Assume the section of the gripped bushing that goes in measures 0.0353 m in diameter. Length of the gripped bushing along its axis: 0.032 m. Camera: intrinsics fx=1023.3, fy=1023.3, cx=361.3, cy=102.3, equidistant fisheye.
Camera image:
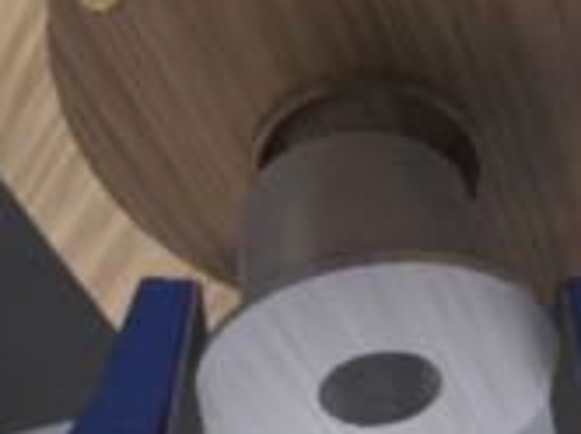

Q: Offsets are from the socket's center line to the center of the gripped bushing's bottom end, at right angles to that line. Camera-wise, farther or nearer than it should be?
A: Nearer

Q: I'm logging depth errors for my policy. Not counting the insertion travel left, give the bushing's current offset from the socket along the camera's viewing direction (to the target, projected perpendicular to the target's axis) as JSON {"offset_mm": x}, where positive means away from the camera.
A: {"offset_mm": -2.2}

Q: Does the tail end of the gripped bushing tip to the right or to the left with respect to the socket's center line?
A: Right

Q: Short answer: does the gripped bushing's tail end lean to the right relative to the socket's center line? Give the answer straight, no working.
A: Yes
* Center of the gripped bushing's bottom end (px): (354, 222)
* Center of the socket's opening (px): (367, 177)
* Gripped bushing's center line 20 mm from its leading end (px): (369, 323)
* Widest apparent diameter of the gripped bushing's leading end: 234 px
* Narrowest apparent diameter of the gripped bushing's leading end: 167 px
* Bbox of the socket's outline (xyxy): [256, 88, 478, 255]
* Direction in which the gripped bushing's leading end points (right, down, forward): [-0.11, -0.60, 0.79]
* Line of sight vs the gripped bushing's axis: 44 degrees
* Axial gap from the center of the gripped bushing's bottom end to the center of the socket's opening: 12.6 mm
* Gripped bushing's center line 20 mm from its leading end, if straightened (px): (353, 324)
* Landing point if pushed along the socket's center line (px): (354, 167)
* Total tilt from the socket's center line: 6 degrees
